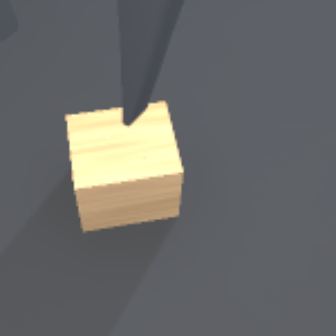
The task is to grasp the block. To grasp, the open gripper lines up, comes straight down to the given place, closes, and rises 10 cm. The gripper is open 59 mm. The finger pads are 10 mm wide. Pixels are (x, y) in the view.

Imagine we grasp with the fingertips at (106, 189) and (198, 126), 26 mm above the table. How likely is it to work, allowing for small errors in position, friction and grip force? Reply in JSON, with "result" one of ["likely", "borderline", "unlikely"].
{"result": "unlikely"}
